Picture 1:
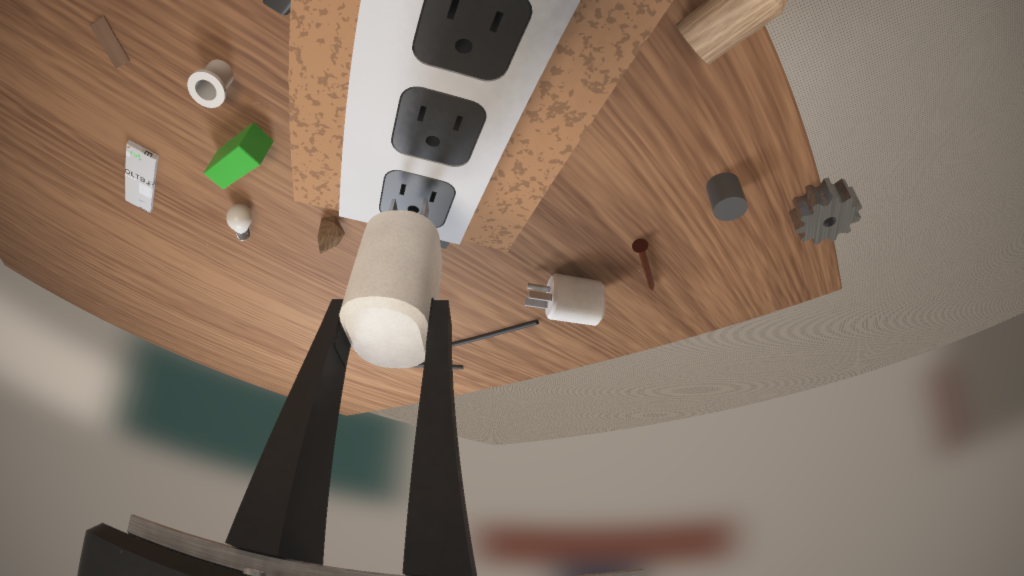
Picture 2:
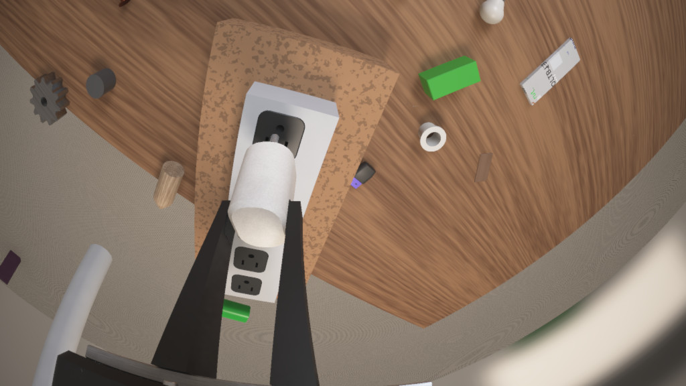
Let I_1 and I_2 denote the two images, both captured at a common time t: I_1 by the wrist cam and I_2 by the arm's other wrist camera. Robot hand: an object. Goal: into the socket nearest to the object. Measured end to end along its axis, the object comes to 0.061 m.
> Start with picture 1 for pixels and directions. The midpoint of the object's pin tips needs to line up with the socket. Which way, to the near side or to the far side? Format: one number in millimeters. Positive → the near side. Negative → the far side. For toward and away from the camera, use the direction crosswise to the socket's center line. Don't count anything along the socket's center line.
-1

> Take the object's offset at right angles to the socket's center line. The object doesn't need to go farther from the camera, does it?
Yes, it does.

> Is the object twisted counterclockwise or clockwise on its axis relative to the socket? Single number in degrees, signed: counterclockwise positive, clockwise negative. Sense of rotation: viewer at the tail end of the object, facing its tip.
+19

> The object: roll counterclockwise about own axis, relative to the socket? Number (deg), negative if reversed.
+19

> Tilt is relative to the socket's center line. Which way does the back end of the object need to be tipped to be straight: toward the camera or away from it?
The back end needs to be tipped away from the camera.
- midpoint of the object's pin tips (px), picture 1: x=412, y=214
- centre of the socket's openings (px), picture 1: x=415, y=201
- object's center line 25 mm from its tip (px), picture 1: x=402, y=257
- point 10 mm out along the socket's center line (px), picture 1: x=411, y=219
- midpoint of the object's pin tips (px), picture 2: x=276, y=144
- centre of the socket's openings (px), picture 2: x=277, y=137
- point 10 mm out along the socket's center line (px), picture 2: x=276, y=144
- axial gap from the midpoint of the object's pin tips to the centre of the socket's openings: 8 mm
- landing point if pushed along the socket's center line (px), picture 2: x=277, y=138
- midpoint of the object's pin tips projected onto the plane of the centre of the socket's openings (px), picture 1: x=415, y=199

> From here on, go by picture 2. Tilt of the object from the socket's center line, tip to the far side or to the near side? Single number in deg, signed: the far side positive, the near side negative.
-12

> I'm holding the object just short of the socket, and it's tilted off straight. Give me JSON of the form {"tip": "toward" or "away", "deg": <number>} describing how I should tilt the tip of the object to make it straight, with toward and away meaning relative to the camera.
{"tip": "away", "deg": 12}
